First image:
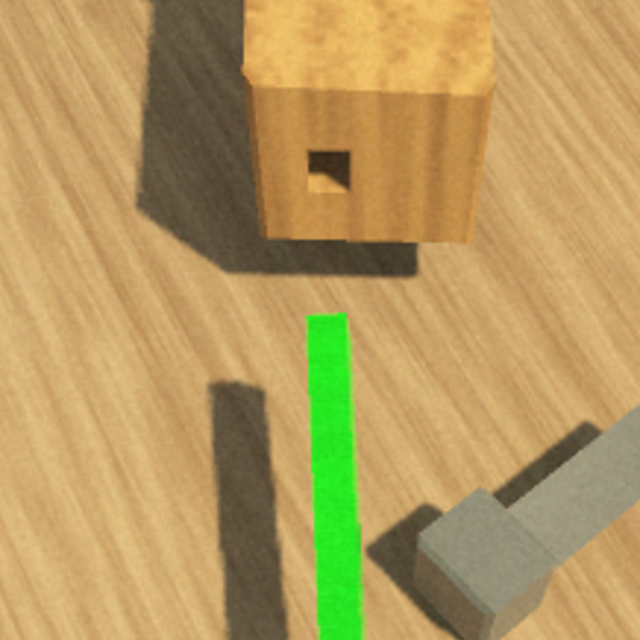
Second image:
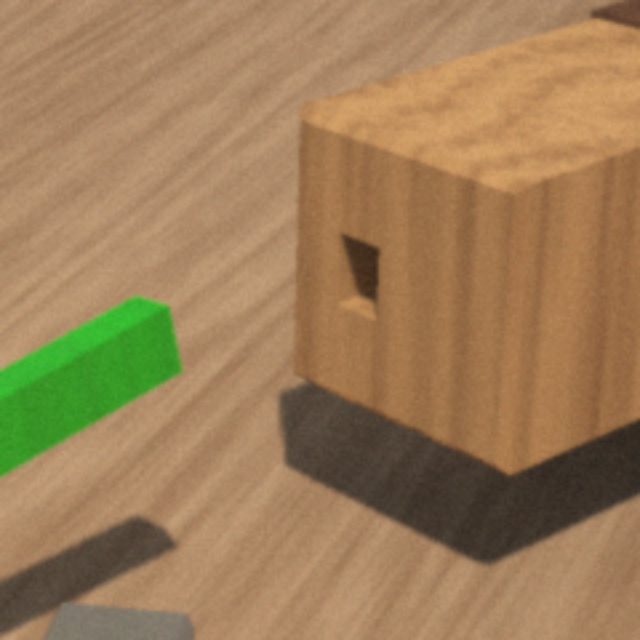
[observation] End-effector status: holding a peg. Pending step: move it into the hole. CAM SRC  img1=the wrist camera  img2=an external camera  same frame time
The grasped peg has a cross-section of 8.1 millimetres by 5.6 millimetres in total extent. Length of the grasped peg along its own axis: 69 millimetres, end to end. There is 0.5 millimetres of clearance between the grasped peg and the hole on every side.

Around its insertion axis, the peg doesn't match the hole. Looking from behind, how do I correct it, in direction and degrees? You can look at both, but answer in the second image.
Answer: Clockwise by 6°

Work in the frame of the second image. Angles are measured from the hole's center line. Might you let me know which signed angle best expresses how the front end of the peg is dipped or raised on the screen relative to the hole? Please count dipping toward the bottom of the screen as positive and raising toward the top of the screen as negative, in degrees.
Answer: -8°

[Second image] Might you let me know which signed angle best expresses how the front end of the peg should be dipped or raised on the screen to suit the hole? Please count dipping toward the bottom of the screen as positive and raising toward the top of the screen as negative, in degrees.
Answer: +8°

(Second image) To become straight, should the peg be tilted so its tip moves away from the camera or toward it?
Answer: It should be tilted so its tip moves away from the camera.

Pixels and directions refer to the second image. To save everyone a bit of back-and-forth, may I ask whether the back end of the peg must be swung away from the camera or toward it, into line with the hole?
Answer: Toward

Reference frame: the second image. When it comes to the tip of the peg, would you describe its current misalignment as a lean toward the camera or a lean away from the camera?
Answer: Toward

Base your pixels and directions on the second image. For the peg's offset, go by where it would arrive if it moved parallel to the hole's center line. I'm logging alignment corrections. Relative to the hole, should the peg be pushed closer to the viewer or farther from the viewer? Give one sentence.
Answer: It should be pushed farther from the viewer.

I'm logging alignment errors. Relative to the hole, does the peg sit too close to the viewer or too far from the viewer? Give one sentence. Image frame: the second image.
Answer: It sits too close to the viewer.

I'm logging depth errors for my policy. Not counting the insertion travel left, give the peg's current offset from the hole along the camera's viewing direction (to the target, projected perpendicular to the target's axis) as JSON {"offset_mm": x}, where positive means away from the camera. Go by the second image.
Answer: {"offset_mm": -0.8}

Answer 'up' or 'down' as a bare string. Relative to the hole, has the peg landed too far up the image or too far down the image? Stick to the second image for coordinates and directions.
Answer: up

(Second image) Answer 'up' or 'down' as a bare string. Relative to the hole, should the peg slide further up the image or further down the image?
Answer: down
